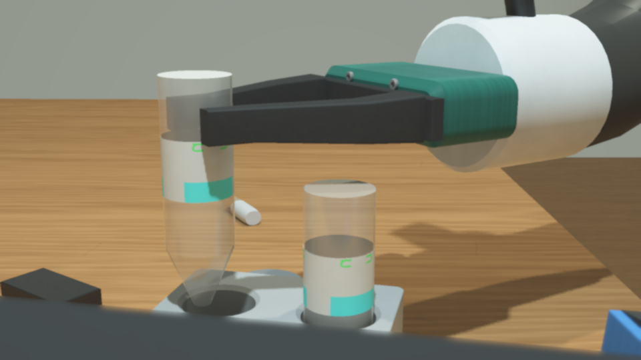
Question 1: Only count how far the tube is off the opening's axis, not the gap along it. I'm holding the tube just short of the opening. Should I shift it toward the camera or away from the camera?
I should shift it away from the camera.
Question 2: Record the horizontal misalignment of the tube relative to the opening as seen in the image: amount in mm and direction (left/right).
6.9 mm left
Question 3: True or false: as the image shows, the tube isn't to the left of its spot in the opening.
False
